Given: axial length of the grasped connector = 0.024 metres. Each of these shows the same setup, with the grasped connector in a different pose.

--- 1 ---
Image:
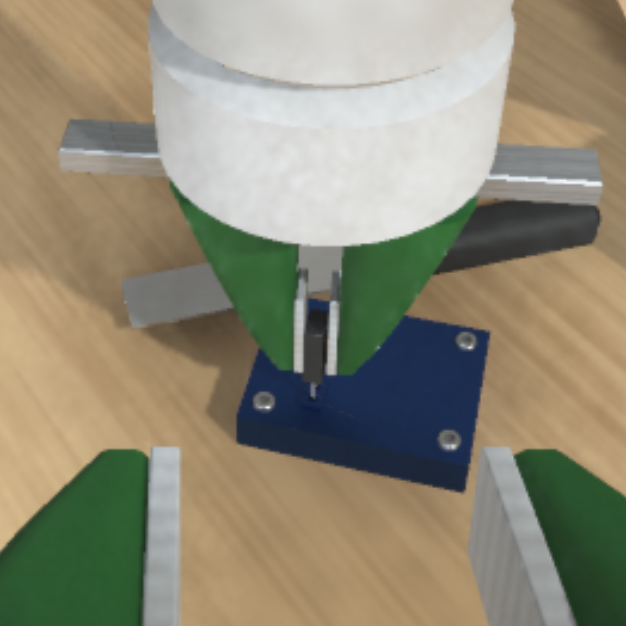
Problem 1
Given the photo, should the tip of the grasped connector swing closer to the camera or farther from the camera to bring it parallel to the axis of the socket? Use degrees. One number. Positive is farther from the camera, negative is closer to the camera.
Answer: 0
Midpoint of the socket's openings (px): (314, 391)

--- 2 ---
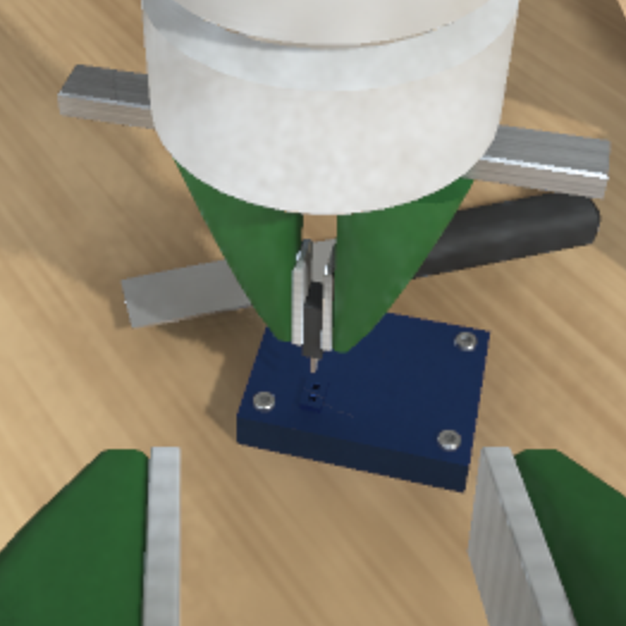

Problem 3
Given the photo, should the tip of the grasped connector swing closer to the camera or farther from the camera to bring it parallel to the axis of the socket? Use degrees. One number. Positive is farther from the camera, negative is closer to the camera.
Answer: 0
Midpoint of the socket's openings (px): (314, 391)

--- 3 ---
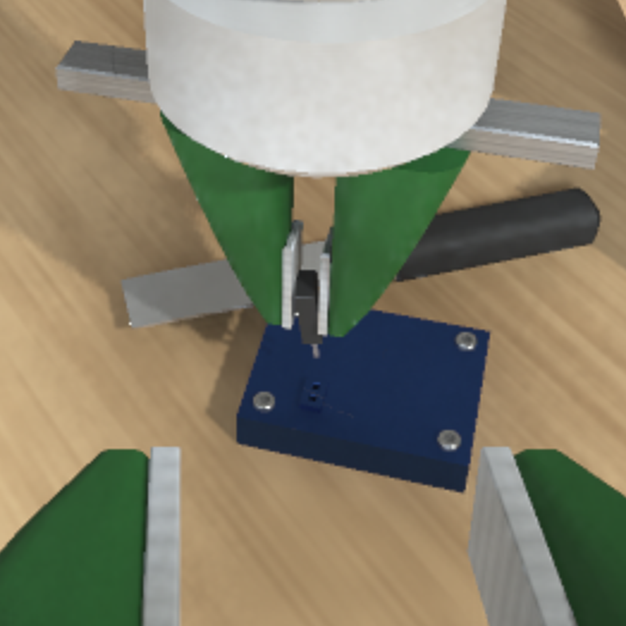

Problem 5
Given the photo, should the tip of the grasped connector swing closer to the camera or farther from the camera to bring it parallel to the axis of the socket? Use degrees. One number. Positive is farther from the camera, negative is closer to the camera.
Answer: -4
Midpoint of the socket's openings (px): (314, 391)

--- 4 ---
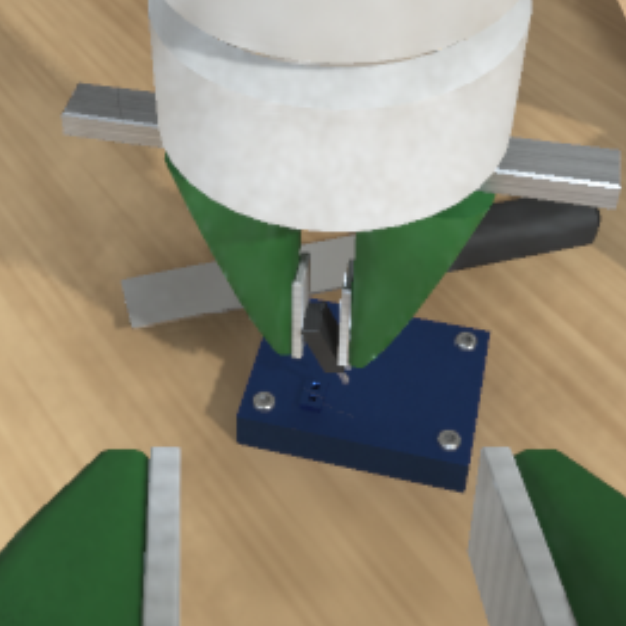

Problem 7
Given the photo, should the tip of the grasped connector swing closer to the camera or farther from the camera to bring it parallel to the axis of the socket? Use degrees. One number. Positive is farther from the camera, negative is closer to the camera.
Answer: -7
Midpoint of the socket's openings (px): (314, 391)

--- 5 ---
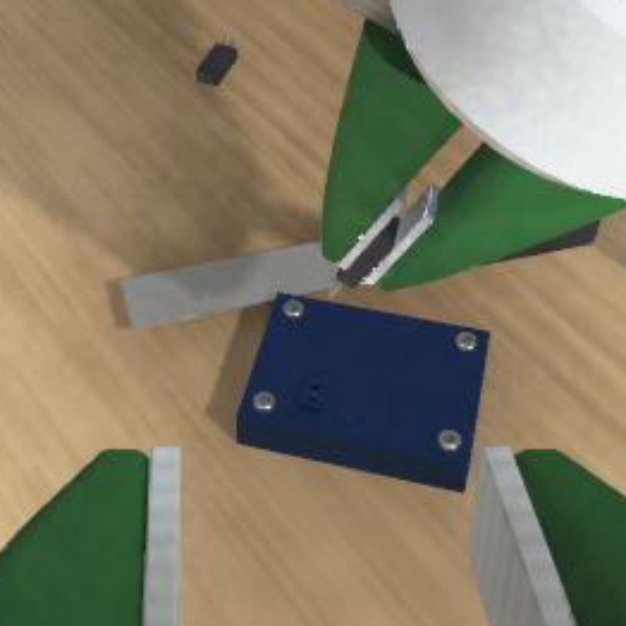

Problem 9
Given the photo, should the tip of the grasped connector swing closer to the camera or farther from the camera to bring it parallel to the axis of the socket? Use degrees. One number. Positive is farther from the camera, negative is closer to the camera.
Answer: -6
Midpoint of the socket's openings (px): (314, 391)
